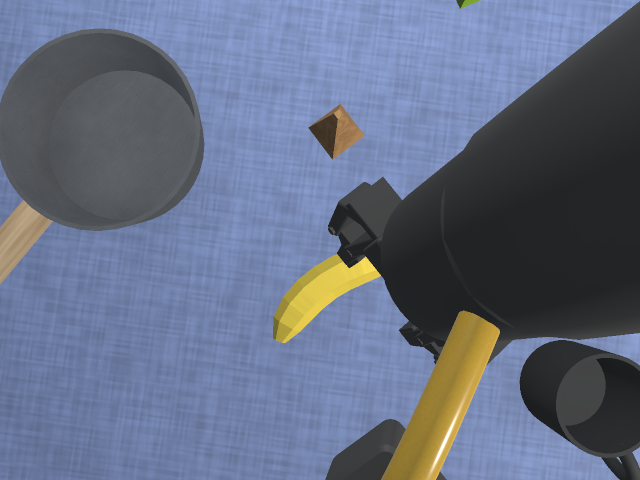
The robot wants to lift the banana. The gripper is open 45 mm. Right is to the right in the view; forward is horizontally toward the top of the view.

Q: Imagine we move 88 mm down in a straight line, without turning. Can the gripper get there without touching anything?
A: Yes
